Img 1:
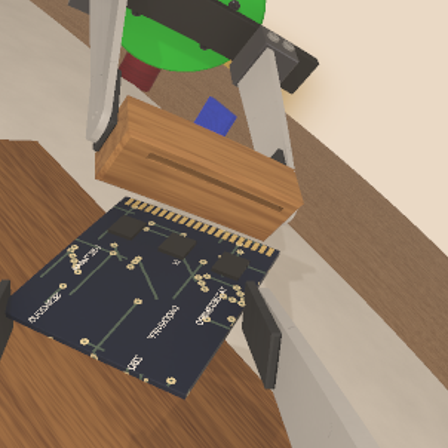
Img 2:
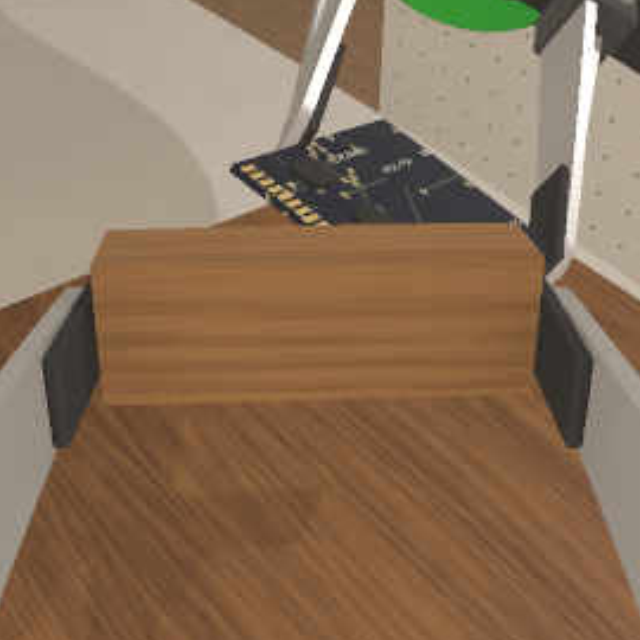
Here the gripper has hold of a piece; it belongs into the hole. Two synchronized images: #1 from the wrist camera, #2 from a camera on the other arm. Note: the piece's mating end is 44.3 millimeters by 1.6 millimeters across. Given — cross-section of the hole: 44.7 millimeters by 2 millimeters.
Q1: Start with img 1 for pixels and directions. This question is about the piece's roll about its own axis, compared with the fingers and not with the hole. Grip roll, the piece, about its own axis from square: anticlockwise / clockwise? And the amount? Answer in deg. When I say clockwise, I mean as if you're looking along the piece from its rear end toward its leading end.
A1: Clockwise, 3°

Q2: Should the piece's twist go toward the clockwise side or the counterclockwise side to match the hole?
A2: clockwise

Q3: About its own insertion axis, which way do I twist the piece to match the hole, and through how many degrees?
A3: Clockwise, through 29 degrees.

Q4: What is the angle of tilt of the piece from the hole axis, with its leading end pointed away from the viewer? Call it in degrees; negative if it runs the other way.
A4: 22

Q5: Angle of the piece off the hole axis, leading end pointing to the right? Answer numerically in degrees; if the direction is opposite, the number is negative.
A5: 27

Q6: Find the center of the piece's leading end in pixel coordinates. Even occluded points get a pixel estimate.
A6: (200,223)

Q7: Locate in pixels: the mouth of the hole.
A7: (219,184)

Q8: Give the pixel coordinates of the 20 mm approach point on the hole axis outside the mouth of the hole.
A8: (228,239)

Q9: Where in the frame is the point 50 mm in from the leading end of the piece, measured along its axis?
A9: (96,337)

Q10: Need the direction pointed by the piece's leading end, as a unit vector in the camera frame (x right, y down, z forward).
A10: [0.50, -0.57, 0.66]

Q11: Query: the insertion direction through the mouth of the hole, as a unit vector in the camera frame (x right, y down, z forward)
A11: [-0.02, -0.83, 0.55]

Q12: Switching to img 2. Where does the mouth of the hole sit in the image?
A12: (300,254)

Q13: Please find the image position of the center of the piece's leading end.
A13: (332,248)

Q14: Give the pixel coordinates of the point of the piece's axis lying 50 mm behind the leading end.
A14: (457,187)

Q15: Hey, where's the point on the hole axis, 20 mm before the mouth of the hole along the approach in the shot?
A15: (294,214)

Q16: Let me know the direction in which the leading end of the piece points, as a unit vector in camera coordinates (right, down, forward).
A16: [-0.51, 0.32, -0.80]

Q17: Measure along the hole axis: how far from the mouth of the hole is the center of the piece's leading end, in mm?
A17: 13.9 mm

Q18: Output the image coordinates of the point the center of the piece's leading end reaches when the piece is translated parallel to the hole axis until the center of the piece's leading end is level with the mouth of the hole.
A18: (339,279)

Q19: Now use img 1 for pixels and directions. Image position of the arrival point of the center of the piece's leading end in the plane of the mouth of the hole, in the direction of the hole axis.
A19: (195,186)

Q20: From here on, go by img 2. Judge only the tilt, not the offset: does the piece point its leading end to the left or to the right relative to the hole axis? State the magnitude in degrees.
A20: Left, 33°

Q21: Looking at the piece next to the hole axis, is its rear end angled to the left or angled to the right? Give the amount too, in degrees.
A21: Right, 33°
